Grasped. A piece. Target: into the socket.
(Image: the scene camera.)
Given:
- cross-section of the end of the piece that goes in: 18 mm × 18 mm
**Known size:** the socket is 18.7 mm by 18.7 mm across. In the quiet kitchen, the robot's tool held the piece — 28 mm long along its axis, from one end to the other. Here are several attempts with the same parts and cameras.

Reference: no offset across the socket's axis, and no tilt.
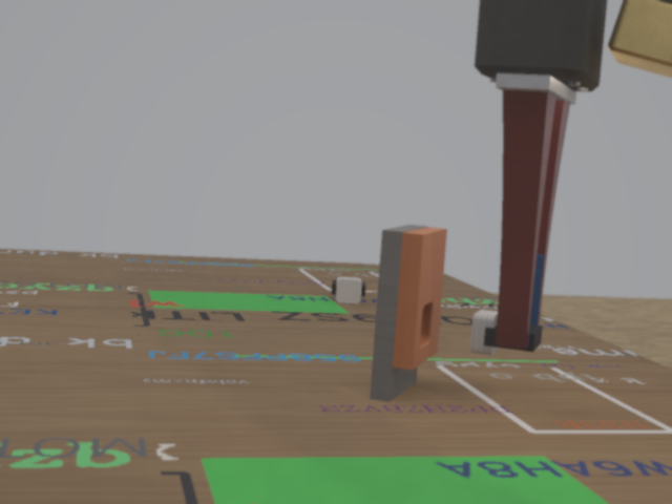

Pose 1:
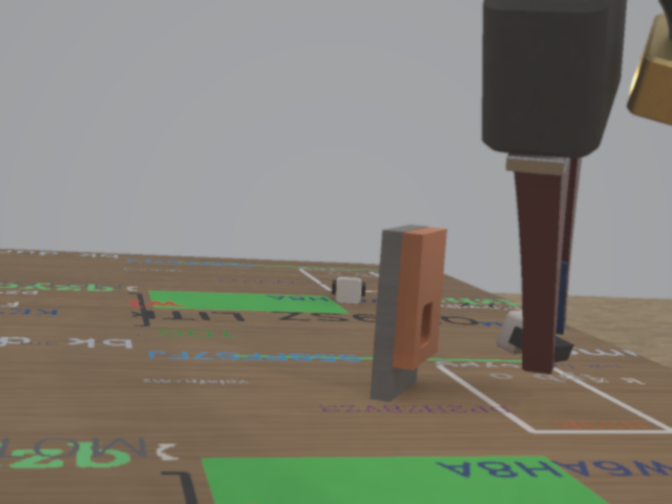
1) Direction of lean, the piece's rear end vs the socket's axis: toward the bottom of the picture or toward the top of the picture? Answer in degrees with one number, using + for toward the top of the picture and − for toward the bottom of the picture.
-18.2

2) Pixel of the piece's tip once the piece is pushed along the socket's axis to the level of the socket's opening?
(434, 318)

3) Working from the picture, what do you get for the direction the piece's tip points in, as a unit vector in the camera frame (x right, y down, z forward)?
[-0.79, -0.39, 0.47]

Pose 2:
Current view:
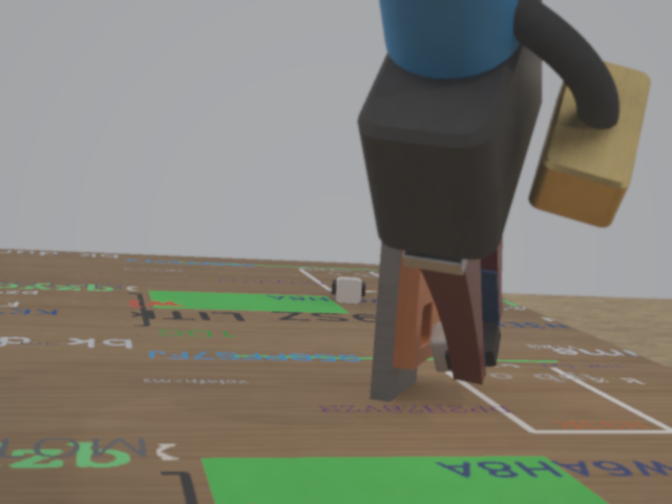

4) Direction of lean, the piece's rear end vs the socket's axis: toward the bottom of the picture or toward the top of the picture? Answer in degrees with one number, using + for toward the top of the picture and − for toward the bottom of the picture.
11.4

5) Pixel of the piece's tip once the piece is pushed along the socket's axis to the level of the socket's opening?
(423, 345)

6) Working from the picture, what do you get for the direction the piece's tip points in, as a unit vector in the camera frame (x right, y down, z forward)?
[-0.94, 0.10, 0.31]

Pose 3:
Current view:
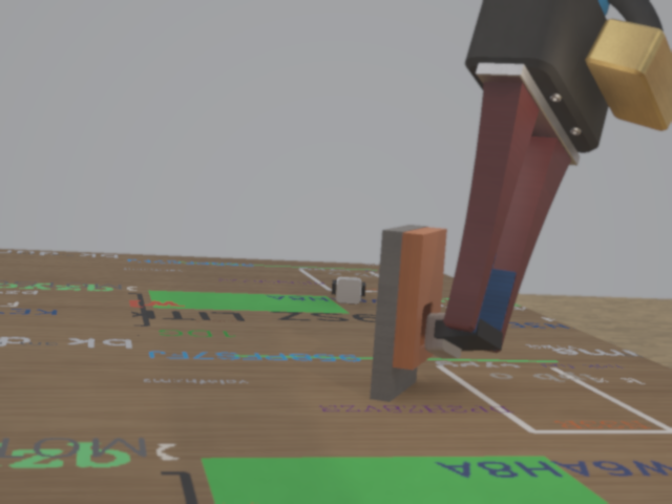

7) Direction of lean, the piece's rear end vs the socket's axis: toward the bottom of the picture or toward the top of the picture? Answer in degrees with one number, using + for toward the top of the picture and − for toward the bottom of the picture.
8.6

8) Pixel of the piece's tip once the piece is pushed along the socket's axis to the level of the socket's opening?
(425, 335)

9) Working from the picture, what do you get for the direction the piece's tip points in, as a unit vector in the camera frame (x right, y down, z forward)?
[-0.83, 0.08, 0.56]
